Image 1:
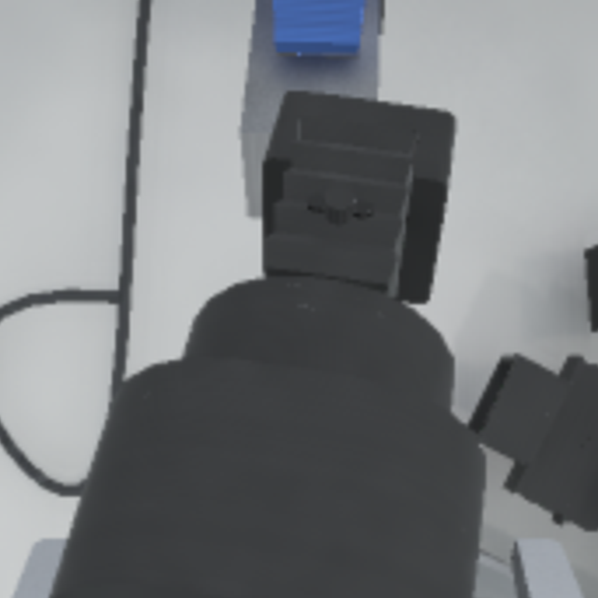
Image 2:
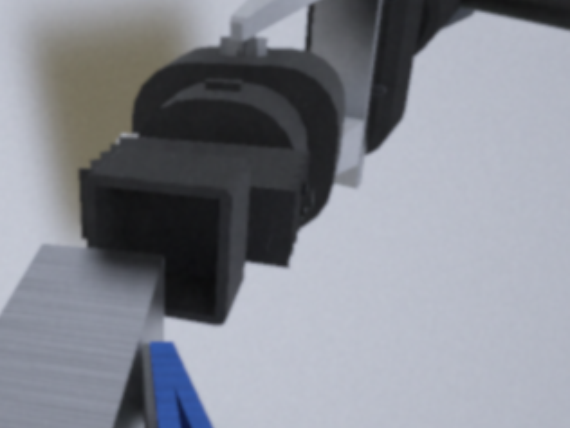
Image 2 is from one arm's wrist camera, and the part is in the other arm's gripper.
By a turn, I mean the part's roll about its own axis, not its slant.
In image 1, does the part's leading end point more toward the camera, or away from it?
Away
